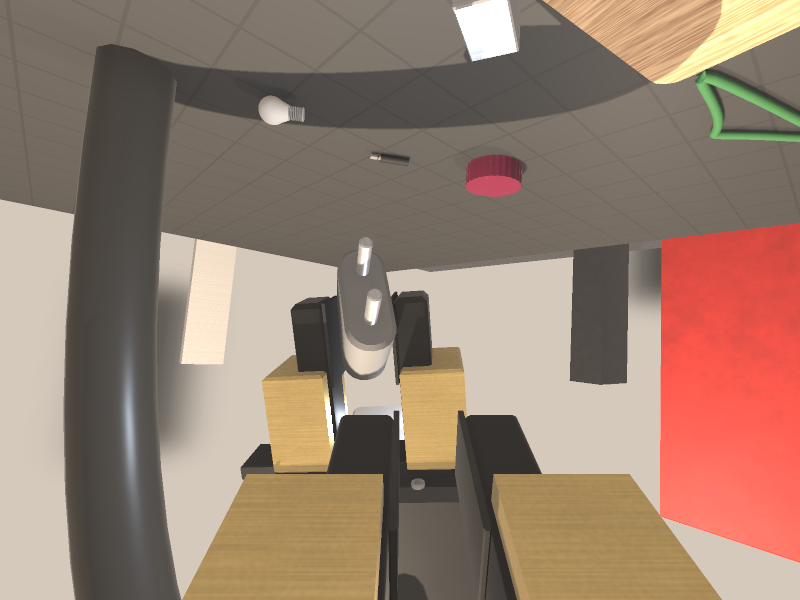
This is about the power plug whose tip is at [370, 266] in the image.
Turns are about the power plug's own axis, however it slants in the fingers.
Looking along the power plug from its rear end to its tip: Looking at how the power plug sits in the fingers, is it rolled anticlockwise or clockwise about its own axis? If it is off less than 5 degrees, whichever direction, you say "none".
Clockwise
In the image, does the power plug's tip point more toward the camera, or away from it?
Toward
